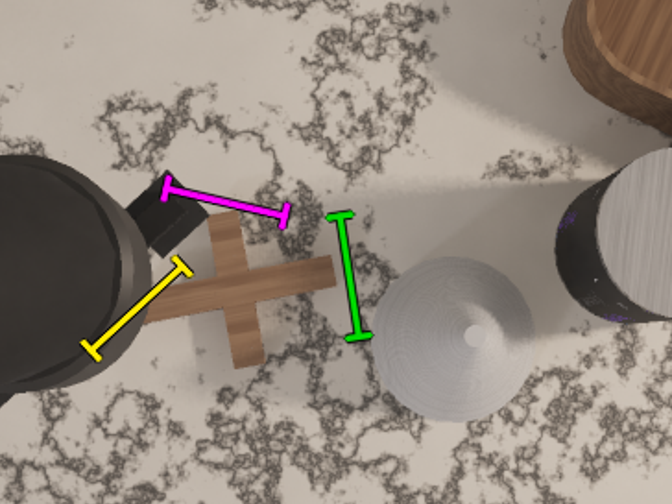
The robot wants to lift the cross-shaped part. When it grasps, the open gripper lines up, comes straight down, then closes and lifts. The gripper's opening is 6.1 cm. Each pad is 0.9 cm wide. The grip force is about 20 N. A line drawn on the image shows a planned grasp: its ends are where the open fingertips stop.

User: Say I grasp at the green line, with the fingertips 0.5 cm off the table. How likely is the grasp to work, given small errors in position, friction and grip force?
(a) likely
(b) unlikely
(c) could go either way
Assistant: b
